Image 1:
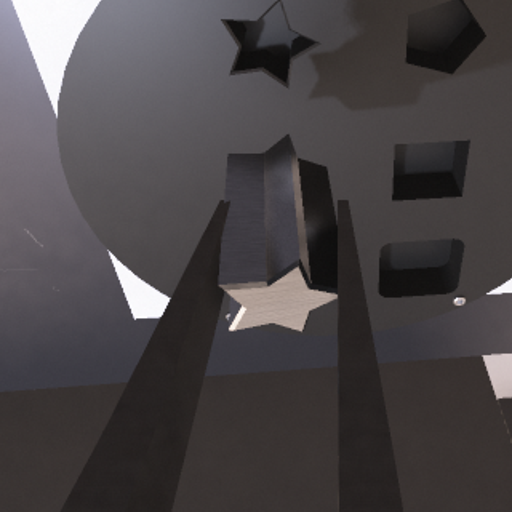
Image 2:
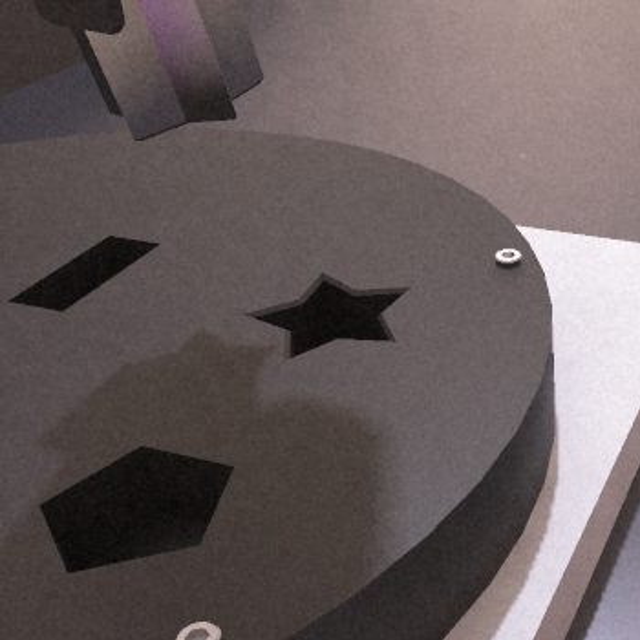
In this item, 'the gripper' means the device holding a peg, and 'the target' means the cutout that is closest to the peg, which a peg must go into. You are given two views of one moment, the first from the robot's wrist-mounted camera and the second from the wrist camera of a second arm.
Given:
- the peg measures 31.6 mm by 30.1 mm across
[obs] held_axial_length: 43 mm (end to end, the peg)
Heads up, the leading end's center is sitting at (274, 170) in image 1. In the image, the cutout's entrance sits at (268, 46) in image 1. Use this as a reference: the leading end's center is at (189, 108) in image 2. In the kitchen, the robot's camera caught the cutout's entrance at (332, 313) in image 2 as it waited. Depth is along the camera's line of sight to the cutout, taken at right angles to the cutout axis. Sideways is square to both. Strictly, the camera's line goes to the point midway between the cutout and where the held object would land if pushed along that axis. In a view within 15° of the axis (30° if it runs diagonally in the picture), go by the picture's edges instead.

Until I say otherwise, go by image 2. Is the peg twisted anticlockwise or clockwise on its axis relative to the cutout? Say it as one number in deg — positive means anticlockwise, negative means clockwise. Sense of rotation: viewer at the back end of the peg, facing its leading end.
-1
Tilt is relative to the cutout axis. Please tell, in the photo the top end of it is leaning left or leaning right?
left
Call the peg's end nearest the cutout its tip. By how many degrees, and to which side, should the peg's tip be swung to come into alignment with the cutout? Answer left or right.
7 degrees, left
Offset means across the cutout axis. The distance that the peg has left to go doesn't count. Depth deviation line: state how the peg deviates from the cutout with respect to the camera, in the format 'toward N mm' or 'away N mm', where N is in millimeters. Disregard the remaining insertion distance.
away 10.6 mm
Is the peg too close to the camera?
No.
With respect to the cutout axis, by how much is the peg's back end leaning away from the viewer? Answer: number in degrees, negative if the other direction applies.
-1
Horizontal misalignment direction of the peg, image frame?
left
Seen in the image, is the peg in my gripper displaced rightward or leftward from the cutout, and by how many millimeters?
Leftward, 19.3 mm
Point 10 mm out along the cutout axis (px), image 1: (266, 58)
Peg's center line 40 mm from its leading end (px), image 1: (280, 291)
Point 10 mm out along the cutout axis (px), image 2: (324, 275)
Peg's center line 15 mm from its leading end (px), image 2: (158, 32)
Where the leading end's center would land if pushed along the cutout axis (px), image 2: (241, 306)
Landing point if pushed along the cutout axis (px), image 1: (281, 93)
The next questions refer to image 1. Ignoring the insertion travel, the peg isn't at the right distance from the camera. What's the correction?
Bring it closer to the camera.
